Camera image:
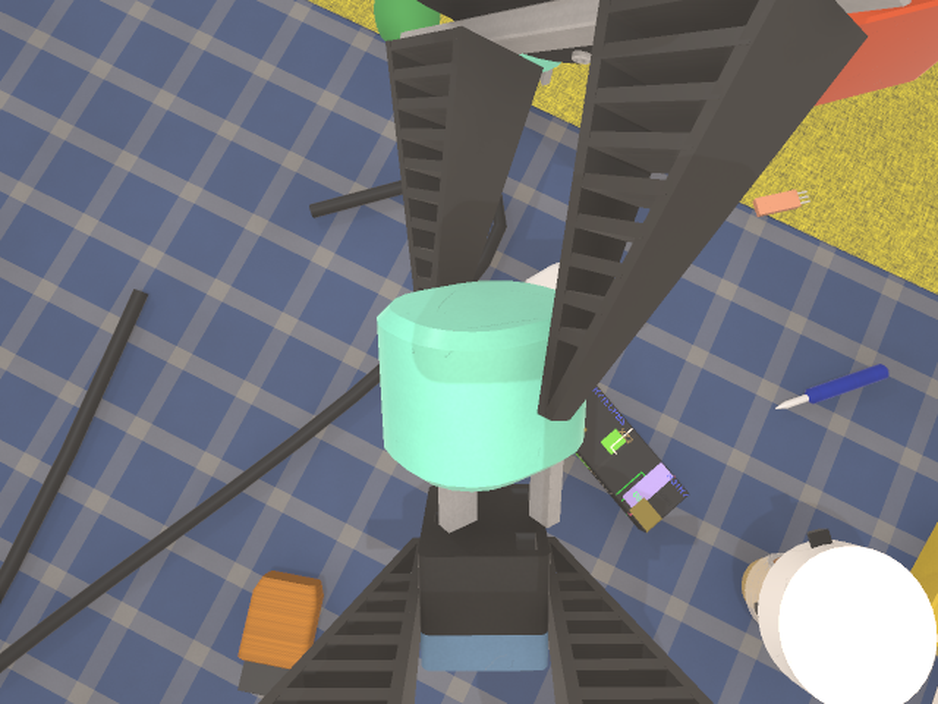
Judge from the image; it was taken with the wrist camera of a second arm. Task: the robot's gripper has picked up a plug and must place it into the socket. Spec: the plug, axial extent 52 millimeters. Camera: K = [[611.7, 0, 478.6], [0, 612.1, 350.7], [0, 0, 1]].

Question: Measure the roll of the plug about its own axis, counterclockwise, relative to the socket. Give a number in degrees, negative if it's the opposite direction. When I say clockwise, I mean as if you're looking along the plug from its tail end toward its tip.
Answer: 38

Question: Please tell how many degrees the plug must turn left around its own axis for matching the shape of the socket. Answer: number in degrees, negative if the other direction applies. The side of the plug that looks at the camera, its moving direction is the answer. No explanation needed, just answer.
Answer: 38

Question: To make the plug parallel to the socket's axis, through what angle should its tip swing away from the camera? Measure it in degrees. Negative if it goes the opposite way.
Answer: -6

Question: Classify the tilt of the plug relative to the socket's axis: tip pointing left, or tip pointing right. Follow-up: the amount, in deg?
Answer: Left, 1°

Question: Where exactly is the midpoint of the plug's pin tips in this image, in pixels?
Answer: (483, 512)

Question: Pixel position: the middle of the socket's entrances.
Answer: (483, 516)

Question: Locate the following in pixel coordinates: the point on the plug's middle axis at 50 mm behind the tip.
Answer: (485, 312)

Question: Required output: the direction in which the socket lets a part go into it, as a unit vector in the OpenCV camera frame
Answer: [0.01, 0.97, 0.24]

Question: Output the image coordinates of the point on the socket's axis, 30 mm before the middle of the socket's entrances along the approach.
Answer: (482, 397)

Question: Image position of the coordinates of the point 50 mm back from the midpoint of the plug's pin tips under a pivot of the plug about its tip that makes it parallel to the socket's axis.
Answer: (482, 306)

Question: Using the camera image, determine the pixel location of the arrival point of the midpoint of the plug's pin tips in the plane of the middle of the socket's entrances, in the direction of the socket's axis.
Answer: (483, 516)
